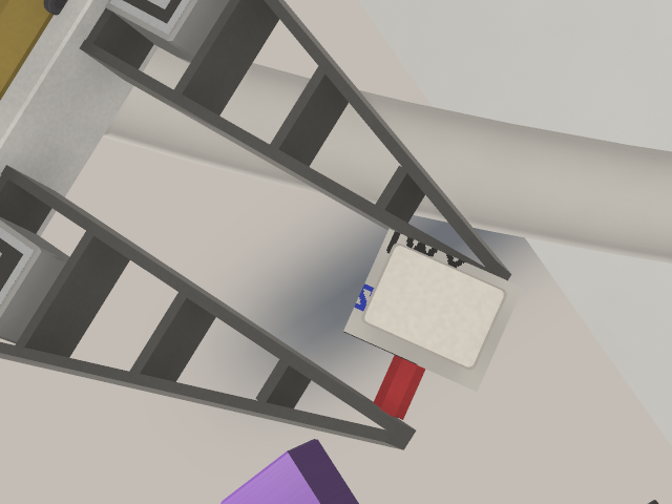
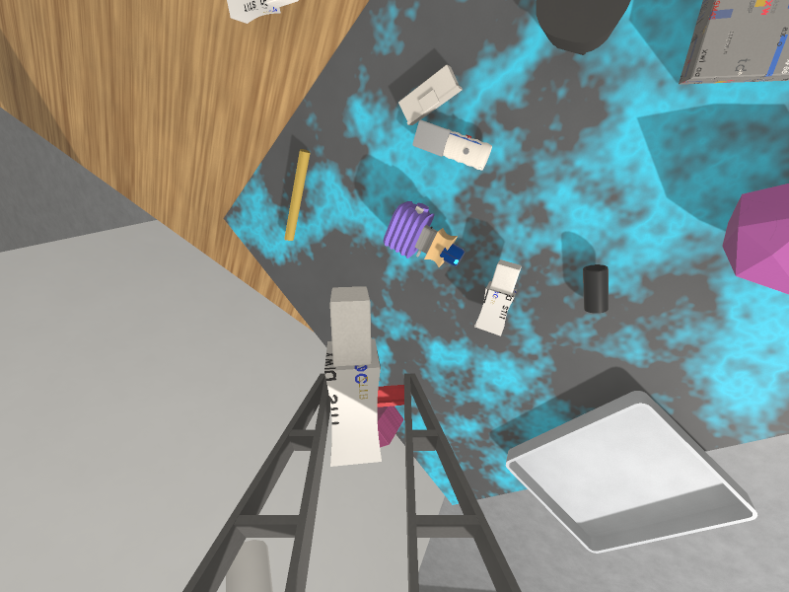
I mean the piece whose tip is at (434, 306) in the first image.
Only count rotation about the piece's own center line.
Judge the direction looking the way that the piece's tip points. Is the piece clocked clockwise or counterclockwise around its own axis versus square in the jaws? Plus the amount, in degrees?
7.6° clockwise
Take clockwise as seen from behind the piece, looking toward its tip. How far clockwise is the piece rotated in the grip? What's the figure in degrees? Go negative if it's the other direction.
7.6
